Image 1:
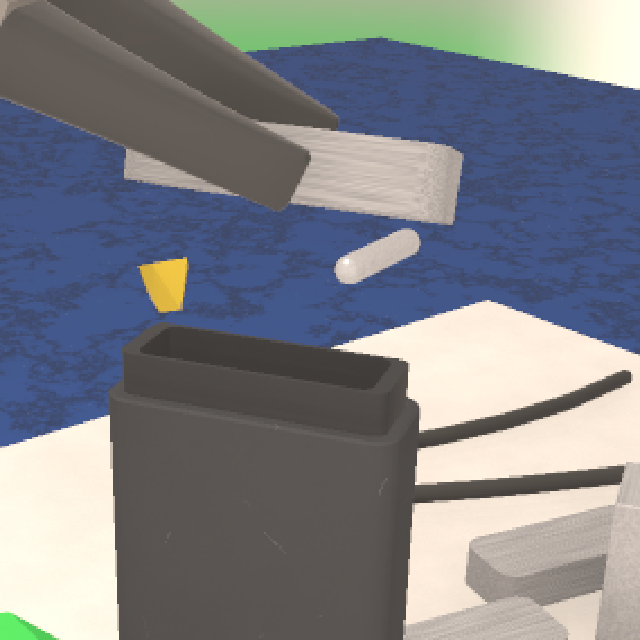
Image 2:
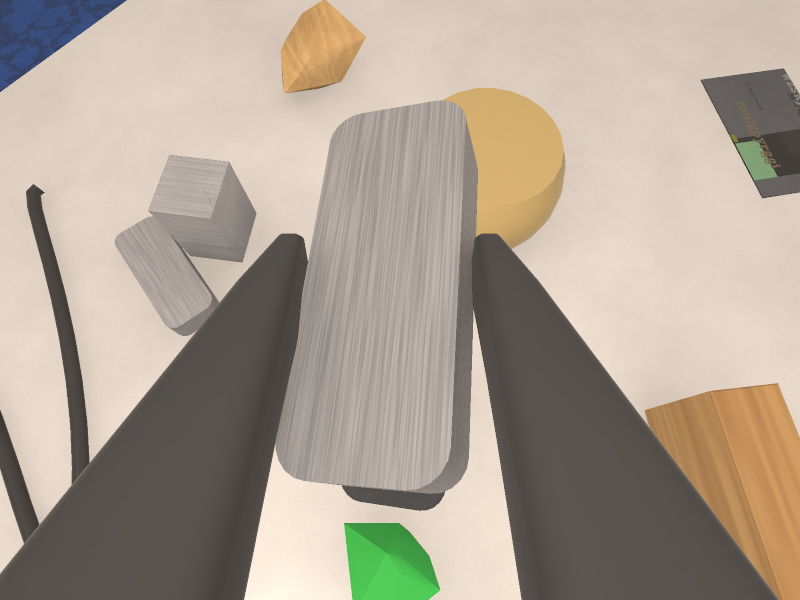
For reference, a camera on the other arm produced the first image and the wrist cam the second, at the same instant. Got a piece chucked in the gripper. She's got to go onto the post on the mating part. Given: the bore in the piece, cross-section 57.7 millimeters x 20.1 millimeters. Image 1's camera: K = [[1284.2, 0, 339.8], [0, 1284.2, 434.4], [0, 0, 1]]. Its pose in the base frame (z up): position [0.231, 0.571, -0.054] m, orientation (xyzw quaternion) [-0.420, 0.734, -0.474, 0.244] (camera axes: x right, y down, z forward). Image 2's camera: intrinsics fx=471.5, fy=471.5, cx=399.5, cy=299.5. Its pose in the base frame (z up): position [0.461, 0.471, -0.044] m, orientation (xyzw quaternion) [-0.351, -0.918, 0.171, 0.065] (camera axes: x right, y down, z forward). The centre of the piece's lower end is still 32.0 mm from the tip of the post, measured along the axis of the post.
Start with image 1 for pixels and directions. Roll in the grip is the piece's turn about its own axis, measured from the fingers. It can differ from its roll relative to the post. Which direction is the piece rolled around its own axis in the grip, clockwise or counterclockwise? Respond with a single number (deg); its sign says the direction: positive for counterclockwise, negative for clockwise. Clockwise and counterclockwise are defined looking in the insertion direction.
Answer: -5.4
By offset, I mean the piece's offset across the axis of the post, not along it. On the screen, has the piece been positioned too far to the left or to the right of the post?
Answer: It has been positioned too far to the right.
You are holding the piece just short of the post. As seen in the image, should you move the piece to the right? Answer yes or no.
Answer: No
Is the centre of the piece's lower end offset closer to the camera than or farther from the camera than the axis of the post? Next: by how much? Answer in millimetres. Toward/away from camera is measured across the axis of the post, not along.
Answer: 0 mm
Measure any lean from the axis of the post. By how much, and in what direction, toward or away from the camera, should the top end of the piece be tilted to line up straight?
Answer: 16.3° toward the camera
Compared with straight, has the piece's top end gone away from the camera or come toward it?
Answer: Away
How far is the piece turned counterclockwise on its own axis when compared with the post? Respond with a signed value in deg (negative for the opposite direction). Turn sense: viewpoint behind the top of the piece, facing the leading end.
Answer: 3.0
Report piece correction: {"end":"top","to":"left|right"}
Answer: {"end":"top","to":"left"}
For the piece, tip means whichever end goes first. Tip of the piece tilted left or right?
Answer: Left
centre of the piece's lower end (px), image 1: (289, 202)
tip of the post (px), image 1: (265, 356)
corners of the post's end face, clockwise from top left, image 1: (117, 351), (157, 321), (412, 361), (386, 396)
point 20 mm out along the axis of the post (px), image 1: (266, 261)
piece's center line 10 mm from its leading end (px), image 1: (296, 149)
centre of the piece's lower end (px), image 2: (404, 299)
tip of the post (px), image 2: (407, 364)
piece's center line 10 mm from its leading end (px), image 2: (386, 274)
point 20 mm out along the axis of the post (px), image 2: (409, 340)
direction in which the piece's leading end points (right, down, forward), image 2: [0.30, 0.39, 0.87]
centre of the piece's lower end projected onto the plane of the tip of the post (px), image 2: (403, 347)
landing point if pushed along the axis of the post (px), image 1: (285, 356)
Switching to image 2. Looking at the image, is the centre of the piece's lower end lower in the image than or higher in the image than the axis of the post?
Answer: higher
